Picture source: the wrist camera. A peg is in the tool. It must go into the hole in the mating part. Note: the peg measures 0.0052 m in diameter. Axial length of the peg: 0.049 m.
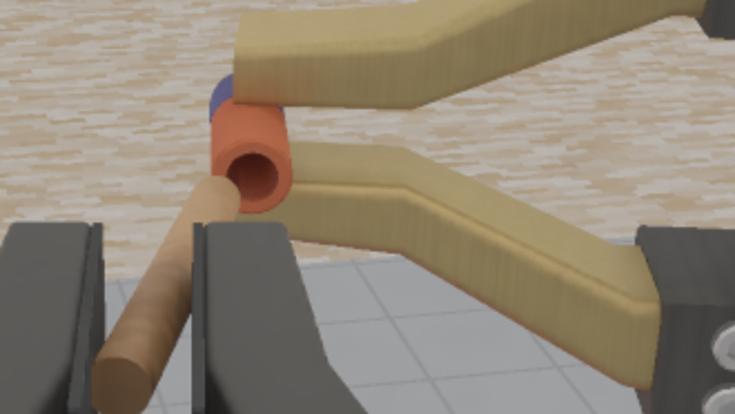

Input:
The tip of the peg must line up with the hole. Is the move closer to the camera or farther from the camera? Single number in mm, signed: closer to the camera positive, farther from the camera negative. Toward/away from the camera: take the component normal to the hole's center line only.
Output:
-0.4
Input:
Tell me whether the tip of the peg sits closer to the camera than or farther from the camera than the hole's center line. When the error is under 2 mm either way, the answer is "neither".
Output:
neither
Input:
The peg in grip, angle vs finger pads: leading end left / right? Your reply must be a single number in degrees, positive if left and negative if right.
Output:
-9
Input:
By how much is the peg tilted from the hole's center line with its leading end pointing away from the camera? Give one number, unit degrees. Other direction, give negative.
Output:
6
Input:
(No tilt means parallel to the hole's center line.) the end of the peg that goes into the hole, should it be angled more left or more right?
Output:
left
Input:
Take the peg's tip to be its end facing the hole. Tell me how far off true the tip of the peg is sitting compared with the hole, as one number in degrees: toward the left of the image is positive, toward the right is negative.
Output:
-9°
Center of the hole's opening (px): [252, 177]
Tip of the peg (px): [215, 199]
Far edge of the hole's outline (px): [253, 202]
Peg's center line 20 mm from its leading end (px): [183, 262]
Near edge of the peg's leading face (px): [214, 175]
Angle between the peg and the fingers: 11 degrees
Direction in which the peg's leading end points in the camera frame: [0.14, -0.34, 0.93]
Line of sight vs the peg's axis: 19 degrees
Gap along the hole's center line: 6.7 mm
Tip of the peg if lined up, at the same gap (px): [254, 201]
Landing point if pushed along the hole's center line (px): [215, 176]
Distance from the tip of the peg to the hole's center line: 3.9 mm
